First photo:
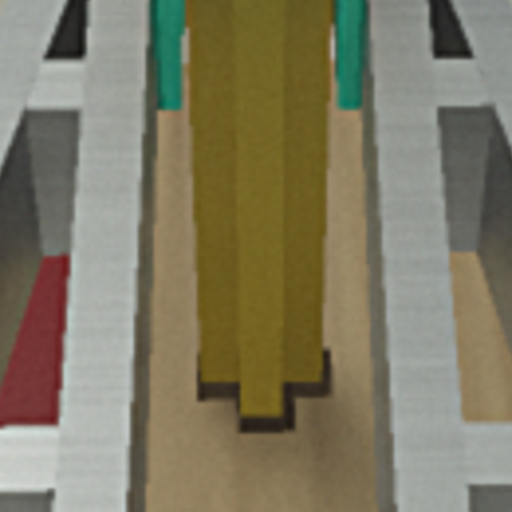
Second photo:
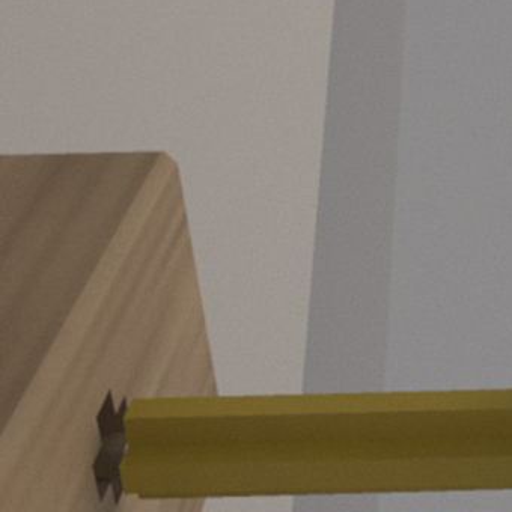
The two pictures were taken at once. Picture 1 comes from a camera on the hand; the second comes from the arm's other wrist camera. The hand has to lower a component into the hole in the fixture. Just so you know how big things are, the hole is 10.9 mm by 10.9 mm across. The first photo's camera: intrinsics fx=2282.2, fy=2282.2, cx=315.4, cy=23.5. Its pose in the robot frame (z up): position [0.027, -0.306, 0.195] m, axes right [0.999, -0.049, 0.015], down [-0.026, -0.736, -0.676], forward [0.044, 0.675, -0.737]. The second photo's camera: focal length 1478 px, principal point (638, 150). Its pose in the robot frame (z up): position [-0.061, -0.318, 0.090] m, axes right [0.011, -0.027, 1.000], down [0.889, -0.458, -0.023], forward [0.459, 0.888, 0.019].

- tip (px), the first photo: (260, 364)
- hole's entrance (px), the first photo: (264, 374)
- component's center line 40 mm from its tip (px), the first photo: (259, 25)
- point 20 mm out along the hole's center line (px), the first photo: (264, 222)
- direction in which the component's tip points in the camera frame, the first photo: [-0.01, 0.68, 0.74]
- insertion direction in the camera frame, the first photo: [-0.01, 0.68, 0.74]
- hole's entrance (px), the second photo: (113, 447)
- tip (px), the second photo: (135, 449)
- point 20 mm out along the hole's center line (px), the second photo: (319, 442)
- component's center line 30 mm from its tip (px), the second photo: (446, 441)
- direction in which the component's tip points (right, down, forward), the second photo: [-1.00, 0.02, -0.02]
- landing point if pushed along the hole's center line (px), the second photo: (110, 449)
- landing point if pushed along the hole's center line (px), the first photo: (261, 382)
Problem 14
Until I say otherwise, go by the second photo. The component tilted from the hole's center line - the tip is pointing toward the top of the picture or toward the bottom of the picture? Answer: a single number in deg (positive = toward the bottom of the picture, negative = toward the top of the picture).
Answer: 0
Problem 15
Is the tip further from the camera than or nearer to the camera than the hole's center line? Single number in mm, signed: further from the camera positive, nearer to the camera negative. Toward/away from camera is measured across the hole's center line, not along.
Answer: -0.7
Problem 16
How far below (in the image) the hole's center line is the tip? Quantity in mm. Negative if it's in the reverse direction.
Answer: 0.2
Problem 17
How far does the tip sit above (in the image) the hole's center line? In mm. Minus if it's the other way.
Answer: -0.2
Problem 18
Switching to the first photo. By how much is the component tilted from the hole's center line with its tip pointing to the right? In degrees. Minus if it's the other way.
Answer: 0
